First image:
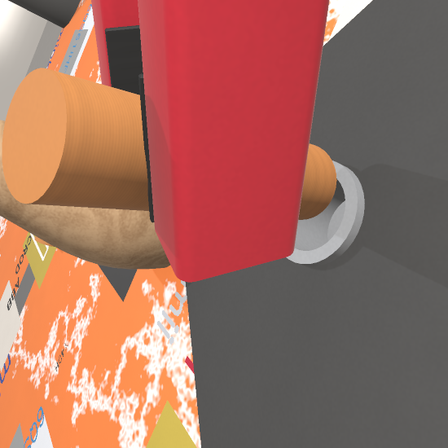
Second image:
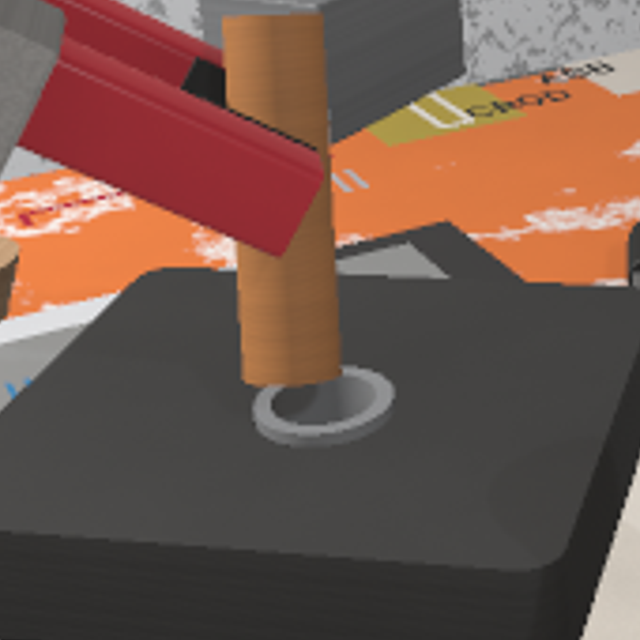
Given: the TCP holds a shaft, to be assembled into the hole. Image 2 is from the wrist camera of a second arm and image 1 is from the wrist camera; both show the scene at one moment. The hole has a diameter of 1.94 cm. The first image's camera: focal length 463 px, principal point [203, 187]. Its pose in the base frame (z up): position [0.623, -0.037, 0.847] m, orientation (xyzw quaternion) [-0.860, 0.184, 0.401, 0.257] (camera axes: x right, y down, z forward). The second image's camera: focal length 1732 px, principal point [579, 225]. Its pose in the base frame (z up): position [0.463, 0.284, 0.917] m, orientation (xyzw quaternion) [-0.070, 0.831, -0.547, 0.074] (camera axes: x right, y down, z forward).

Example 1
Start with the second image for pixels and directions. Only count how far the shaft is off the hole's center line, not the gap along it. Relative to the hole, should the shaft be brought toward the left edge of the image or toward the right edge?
It should be brought toward the right edge.

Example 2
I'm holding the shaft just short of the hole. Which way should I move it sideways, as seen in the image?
Right.

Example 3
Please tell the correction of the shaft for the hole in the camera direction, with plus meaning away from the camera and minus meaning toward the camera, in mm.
+1.8 mm

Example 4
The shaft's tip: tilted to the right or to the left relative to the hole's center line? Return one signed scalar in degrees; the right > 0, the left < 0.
-3.7

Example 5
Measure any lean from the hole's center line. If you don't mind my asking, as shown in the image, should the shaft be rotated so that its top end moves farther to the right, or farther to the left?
Its top end should move 3.7° farther to the left.

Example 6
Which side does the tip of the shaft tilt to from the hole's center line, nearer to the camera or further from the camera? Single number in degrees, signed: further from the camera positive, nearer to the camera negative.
-16.3

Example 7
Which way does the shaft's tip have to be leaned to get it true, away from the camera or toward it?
Away

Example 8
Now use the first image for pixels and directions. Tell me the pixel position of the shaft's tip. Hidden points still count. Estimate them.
[301, 181]

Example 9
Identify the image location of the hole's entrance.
[310, 210]

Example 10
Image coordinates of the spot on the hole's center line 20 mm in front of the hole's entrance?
[249, 185]

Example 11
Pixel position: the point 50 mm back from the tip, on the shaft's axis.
[123, 151]

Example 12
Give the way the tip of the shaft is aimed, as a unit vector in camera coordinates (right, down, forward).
[0.69, 0.08, 0.72]

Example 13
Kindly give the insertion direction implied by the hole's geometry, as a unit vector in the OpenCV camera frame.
[0.78, 0.29, 0.55]

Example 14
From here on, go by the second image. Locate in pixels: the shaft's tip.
[292, 376]

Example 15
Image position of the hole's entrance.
[323, 399]

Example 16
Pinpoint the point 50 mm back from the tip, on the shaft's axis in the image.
[277, 98]

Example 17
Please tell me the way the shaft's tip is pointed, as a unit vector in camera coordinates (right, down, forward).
[0.04, 0.99, 0.11]

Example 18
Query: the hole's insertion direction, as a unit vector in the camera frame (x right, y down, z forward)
[0.05, 0.92, 0.39]

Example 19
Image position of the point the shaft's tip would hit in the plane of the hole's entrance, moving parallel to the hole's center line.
[296, 407]

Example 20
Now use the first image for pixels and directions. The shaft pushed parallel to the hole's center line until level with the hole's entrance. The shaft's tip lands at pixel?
[319, 189]
